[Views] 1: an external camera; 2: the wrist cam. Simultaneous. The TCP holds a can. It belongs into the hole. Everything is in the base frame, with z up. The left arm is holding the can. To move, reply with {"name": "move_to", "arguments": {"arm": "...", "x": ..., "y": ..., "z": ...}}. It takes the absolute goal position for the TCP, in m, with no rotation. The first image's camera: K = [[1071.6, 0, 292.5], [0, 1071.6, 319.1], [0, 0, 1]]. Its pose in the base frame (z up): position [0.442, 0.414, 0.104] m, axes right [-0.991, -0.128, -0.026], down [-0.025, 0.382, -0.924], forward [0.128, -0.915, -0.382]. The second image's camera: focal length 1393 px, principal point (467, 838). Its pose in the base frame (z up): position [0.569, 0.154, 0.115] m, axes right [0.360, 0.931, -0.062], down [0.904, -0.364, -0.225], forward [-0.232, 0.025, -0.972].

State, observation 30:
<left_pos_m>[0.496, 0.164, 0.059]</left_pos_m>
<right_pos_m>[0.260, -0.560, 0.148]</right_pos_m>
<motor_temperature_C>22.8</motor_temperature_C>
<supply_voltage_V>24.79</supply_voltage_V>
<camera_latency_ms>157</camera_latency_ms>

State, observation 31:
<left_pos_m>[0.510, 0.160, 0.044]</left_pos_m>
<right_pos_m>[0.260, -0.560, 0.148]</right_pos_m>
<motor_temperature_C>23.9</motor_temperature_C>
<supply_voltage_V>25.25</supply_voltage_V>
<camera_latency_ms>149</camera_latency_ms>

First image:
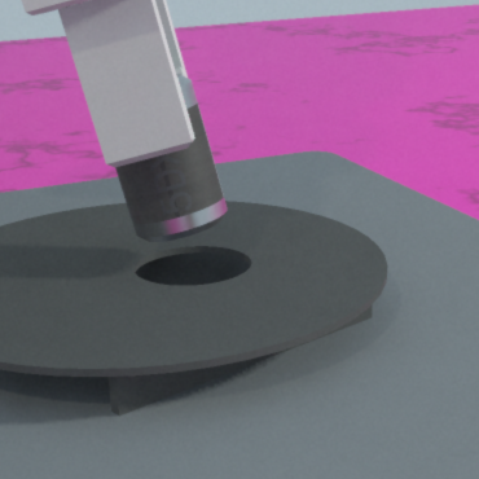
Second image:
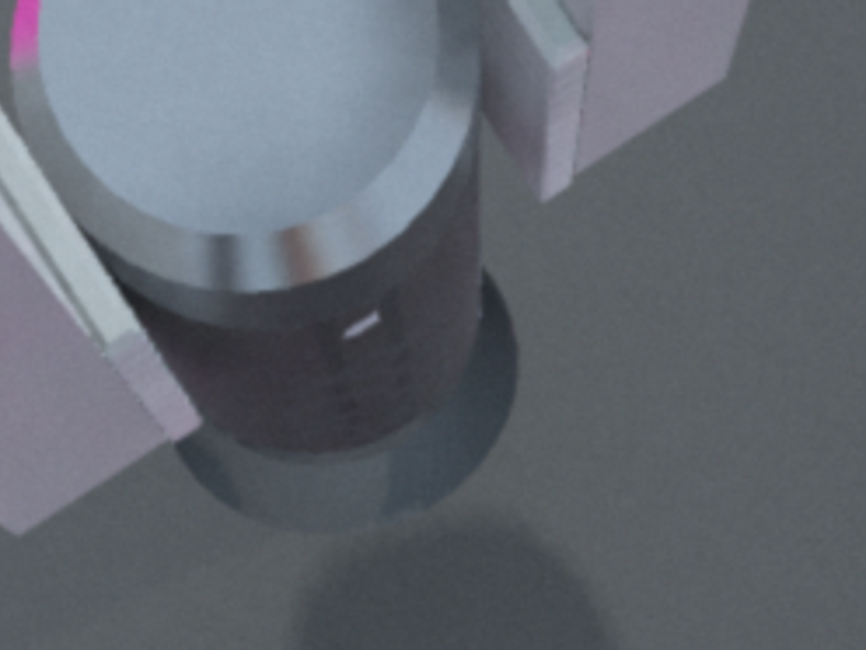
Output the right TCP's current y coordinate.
-0.560
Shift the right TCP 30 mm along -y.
{"name": "move_to", "arguments": {"arm": "right", "x": 0.260, "y": -0.590, "z": 0.148}}
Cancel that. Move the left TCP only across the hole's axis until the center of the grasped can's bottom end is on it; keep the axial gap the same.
{"name": "move_to", "arguments": {"arm": "left", "x": 0.508, "y": 0.160, "z": 0.044}}
